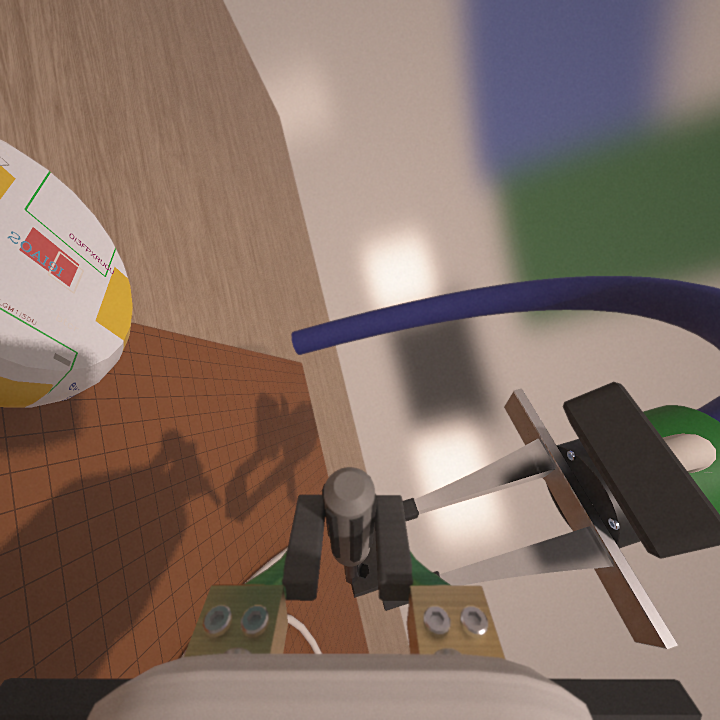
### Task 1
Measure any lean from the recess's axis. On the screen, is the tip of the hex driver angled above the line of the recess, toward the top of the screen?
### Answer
No
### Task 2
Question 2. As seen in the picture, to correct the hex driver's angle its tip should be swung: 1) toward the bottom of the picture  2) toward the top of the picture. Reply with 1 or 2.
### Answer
2
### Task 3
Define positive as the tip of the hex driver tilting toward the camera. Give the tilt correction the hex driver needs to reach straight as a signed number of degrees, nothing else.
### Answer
17
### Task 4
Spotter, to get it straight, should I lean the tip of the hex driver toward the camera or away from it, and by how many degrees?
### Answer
Toward the camera, 17°
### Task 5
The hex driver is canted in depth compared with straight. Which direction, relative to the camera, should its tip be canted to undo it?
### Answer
Toward the camera
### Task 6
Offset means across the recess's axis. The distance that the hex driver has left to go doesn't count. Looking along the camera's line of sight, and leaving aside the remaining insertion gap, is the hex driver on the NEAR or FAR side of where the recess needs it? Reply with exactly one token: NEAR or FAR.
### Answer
FAR
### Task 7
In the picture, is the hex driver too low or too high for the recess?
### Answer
It's too low in the picture.
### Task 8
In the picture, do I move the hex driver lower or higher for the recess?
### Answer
Move it higher in the picture.
